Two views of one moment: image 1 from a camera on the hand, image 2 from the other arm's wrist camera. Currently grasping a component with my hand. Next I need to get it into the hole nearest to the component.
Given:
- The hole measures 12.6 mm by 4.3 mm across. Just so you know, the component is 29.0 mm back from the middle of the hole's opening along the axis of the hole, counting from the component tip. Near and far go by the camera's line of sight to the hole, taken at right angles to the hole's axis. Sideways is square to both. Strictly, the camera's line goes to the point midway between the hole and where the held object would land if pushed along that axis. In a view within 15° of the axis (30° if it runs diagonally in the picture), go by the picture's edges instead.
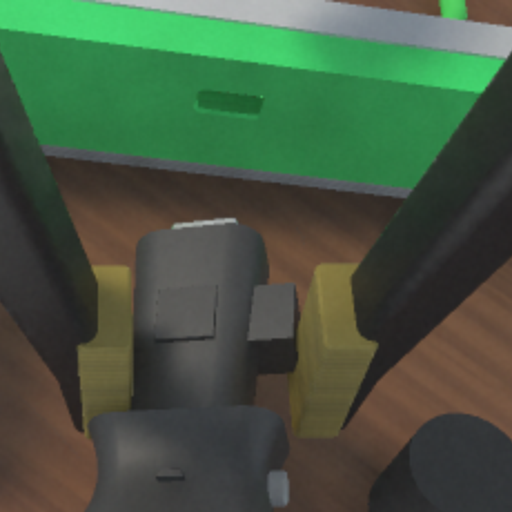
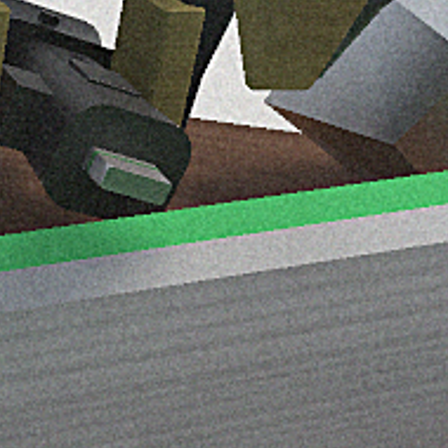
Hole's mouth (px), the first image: (229, 104)
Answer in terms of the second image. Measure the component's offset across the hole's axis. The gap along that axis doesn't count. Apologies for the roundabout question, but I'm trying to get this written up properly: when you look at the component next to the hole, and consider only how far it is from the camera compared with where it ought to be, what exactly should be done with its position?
Move it closer to the camera
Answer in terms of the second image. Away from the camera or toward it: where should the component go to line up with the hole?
Toward it
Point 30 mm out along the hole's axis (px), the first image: (232, 228)
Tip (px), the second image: (136, 186)
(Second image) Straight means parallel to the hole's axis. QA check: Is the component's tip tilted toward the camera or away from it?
The tip is tilted 4° toward the camera.
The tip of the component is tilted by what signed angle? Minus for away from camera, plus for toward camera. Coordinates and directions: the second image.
+4°
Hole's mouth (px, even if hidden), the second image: (197, 271)
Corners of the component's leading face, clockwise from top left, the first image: (172, 224), (235, 217), (239, 231), (176, 237)
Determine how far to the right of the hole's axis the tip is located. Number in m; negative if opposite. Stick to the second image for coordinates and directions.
0.002
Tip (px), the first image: (205, 227)
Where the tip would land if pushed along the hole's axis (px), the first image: (204, 109)
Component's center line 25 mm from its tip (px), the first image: (196, 344)
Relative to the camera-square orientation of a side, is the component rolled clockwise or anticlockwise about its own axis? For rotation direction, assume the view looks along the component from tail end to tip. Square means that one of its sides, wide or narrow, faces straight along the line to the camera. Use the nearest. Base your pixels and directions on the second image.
Clockwise
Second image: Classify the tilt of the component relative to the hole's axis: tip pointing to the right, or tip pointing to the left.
Left
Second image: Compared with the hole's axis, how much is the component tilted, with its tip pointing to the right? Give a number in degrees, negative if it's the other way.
-2
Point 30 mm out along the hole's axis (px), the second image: (107, 176)
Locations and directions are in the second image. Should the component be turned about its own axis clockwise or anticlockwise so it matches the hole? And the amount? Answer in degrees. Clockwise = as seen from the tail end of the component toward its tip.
22° clockwise
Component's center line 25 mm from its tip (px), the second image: (81, 125)
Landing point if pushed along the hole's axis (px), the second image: (226, 277)
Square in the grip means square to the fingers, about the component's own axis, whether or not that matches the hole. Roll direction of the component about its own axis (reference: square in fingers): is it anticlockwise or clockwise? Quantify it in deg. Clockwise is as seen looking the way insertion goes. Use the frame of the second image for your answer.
16° anticlockwise
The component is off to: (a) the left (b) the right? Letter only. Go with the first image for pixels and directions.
a
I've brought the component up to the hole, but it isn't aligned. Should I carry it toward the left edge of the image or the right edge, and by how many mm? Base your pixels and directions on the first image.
The right edge, 5 mm
